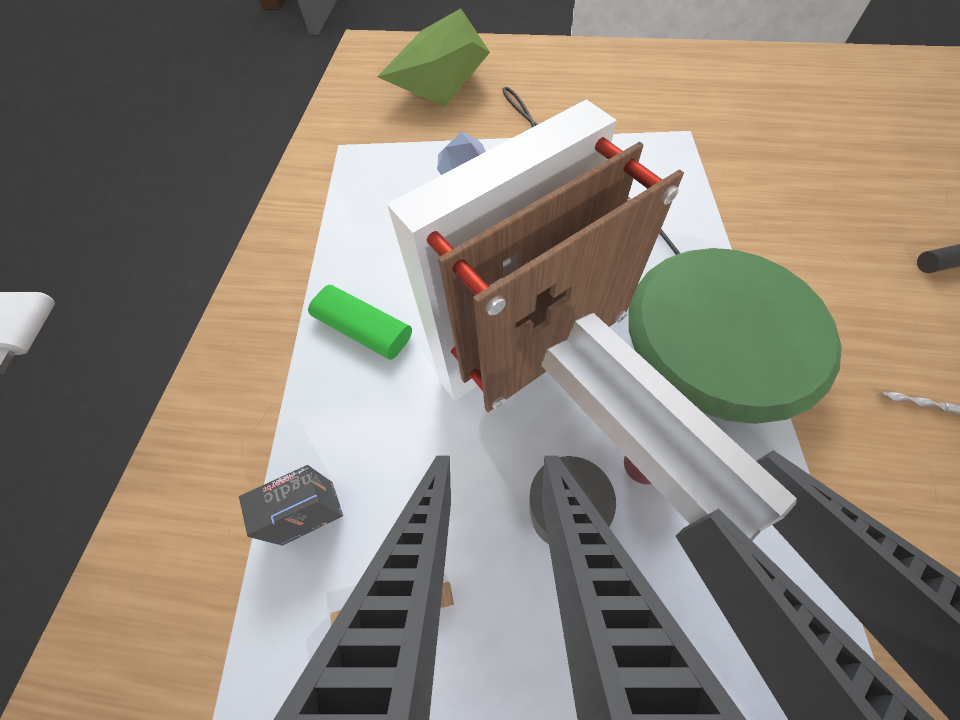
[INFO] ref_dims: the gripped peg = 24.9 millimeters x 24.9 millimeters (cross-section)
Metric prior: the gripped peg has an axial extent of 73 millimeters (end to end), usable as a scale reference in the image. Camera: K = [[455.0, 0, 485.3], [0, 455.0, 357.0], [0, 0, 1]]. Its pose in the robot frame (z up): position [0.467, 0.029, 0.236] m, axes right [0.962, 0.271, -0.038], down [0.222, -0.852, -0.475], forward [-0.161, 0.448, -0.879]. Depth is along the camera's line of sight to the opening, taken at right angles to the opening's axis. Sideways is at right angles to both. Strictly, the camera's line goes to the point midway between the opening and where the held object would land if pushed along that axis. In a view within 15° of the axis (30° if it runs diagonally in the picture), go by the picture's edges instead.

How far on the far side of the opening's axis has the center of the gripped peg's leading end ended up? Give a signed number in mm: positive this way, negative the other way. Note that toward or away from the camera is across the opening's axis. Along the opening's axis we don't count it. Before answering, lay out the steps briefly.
Tip at (570, 342), opening at (543, 311)
Gap along the axis ≈ 16.0 mm
Pushed straight in, it lands at (539, 310)
Its miss has a component of 3.2 px toward the camera
Scale that way ≈ 1.14 px/mm
Offset = 3.2 / 1.14 = 2.8 mm
Final answer: -2.8
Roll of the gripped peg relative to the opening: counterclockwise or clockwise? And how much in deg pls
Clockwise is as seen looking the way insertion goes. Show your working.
Across its tip, its midline runs from (544, 354) to (594, 330)
Matched to the opening, that would run from (543, 361) to (597, 324)
So it's rolled about 17° clockwise
Final answer: clockwise, 17°
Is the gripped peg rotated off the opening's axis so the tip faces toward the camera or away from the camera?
away
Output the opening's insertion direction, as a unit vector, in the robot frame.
[-0.79, 0.61, 0.00]
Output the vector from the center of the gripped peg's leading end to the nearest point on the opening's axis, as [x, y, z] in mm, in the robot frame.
[1.2, 1.6, -2.1]
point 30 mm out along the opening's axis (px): (603, 371)
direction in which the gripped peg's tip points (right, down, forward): [-0.58, -0.67, 0.45]
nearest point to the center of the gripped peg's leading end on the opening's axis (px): (574, 342)
